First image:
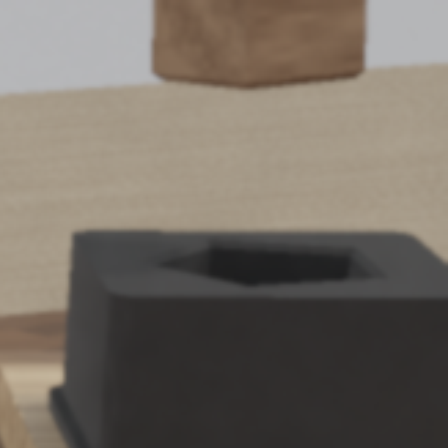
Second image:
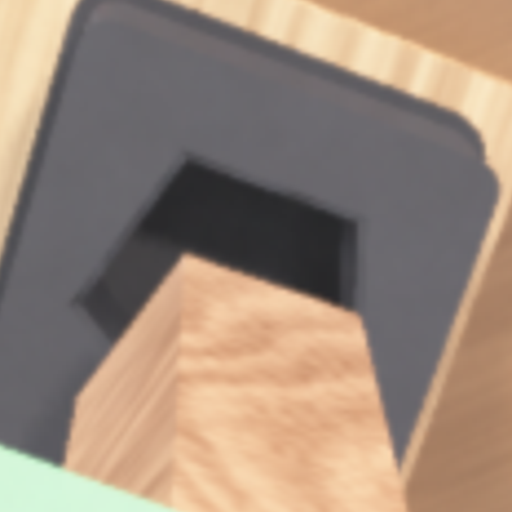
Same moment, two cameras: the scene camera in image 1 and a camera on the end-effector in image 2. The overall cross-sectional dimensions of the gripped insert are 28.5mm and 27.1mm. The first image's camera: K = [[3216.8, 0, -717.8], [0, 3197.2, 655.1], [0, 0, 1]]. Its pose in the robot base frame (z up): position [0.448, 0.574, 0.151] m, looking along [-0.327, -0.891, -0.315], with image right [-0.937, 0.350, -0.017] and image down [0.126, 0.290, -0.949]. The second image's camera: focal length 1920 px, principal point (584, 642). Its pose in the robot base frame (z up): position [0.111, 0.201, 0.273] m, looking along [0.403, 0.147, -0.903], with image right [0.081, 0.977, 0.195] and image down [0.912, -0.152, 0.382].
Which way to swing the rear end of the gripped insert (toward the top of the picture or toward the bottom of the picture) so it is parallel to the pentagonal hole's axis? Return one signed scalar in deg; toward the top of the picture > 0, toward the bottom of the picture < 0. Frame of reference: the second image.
3
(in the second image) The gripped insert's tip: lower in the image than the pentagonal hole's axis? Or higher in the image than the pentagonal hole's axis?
lower
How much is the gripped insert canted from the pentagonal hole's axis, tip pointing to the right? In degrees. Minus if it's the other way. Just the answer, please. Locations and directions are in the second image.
1
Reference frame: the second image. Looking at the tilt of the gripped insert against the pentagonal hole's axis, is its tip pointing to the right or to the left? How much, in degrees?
right, 1°
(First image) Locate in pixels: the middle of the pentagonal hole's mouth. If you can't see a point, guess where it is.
(267, 262)
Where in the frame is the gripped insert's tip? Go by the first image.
(261, 75)
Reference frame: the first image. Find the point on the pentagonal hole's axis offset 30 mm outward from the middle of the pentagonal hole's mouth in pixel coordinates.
(284, 50)
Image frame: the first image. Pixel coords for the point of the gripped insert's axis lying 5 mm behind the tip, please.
(262, 39)
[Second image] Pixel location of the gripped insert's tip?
(234, 396)
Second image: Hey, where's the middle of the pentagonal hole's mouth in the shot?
(234, 309)
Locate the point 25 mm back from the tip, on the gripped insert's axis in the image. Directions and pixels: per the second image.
(236, 486)
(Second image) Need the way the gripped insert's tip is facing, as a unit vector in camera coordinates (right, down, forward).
[-0.17, -0.43, 0.89]
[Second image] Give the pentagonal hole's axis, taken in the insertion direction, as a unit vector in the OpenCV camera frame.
[-0.19, -0.38, 0.90]
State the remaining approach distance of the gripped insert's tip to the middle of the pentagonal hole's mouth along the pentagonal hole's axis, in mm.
26.5 mm
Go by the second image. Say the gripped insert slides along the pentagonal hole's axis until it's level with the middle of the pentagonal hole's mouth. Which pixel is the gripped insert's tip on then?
(227, 332)
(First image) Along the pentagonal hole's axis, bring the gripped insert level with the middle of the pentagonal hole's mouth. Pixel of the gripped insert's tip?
(247, 262)
